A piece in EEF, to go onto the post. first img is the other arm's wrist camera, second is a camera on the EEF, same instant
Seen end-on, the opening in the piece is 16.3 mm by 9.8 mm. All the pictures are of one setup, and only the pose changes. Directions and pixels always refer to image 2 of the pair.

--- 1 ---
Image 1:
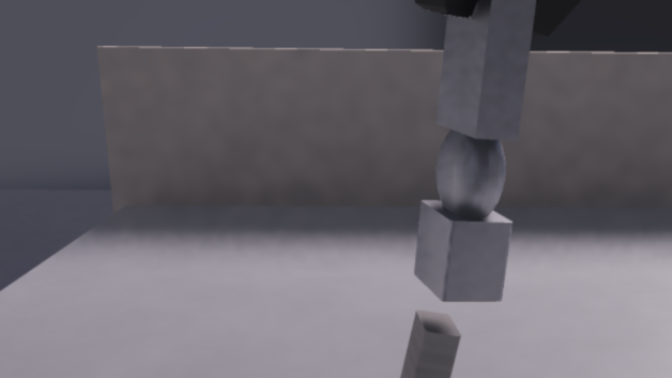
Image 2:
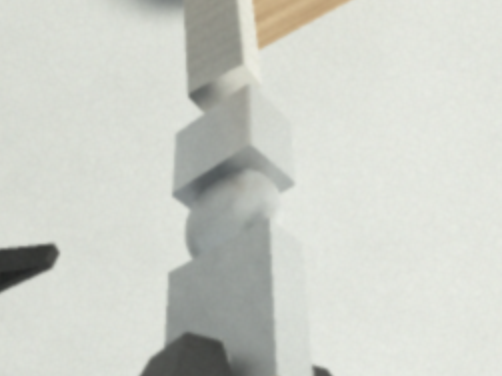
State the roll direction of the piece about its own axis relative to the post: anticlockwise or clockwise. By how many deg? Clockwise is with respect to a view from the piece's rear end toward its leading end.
9 degrees anticlockwise
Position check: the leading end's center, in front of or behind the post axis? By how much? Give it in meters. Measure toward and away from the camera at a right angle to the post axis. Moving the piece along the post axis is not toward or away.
0.0021 m behind
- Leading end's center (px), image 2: (232, 128)

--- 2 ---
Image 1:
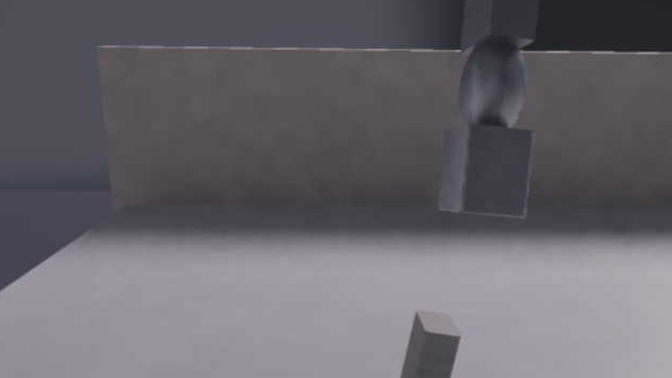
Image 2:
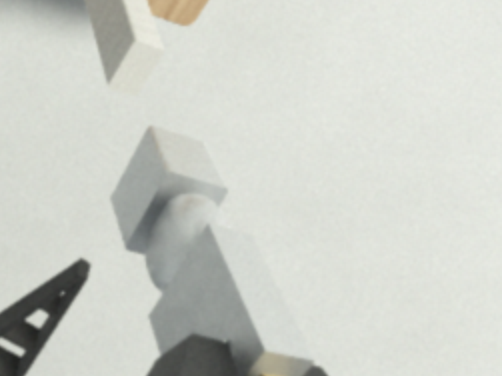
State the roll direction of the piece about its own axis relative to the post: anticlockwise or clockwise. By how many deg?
0 degrees
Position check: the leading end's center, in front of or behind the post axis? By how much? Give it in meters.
0.0055 m behind
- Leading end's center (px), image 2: (156, 171)

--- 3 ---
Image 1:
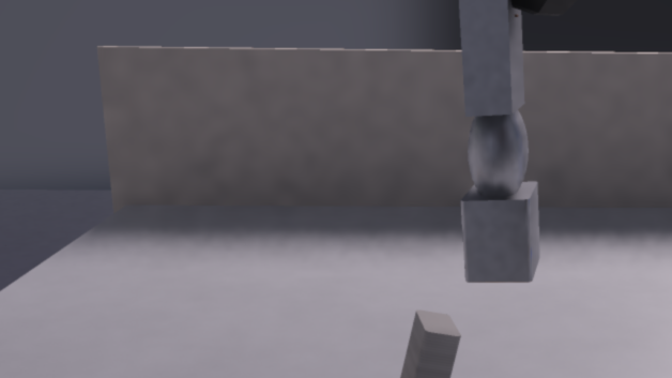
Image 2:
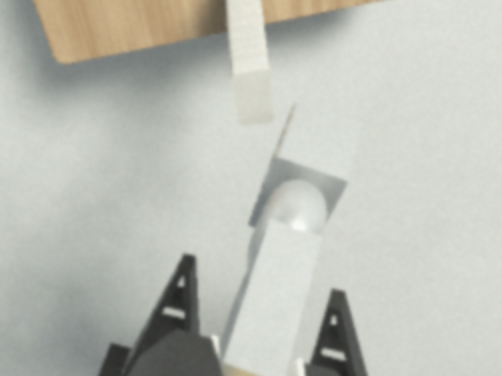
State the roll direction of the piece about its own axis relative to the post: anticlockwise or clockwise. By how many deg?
22 degrees clockwise
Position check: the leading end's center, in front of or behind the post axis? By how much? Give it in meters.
0.0038 m behind
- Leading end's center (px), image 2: (312, 147)

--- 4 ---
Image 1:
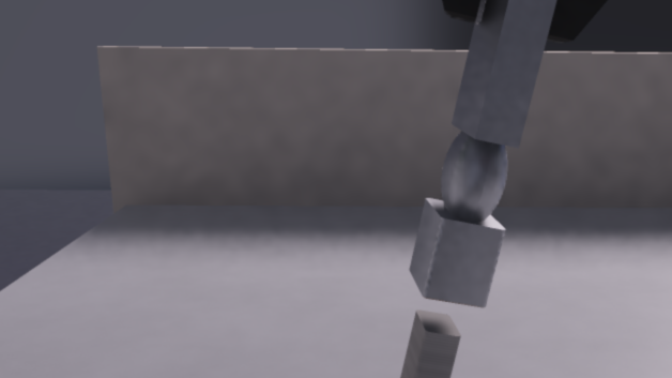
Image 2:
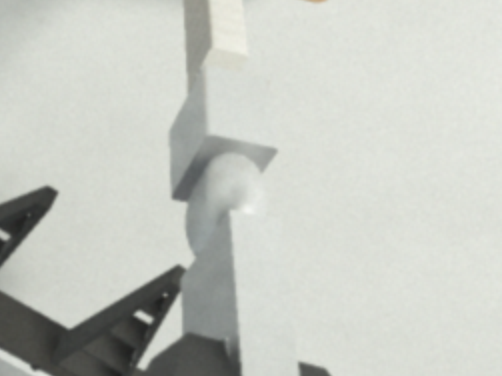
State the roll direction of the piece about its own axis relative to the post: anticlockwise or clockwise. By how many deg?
0 degrees
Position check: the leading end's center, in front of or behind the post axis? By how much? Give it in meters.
0.0002 m behind
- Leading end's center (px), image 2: (217, 106)

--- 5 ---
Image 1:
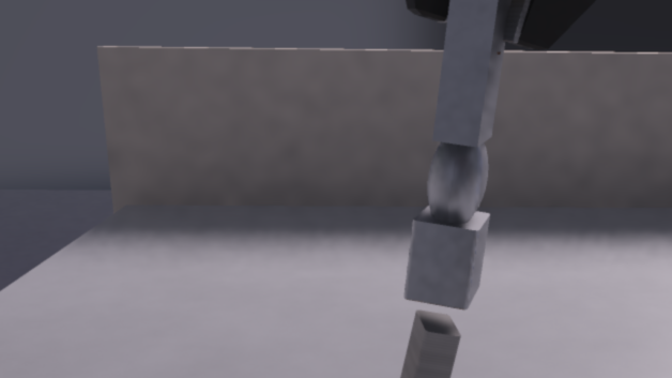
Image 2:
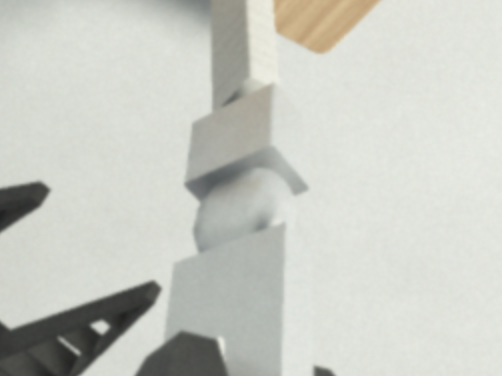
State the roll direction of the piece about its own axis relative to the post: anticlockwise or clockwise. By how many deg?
21 degrees clockwise
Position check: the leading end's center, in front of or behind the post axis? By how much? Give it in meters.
0.0014 m in front
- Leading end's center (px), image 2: (250, 124)

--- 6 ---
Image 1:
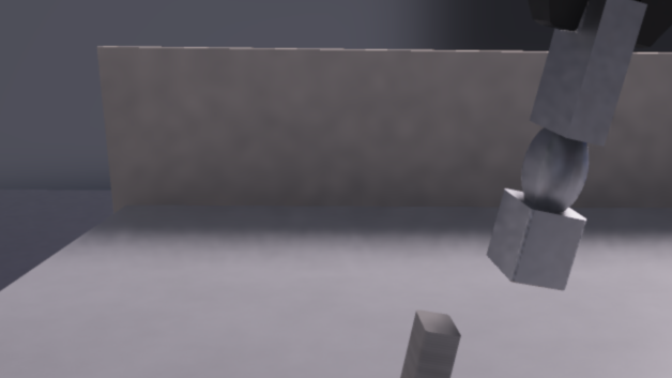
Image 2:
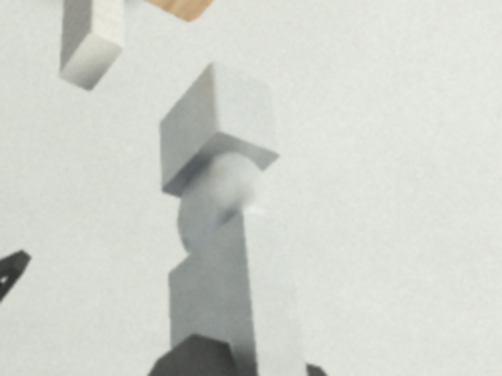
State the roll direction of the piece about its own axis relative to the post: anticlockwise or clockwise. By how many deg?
4 degrees anticlockwise
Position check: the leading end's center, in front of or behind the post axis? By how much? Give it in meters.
0.0020 m behind
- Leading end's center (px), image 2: (213, 105)
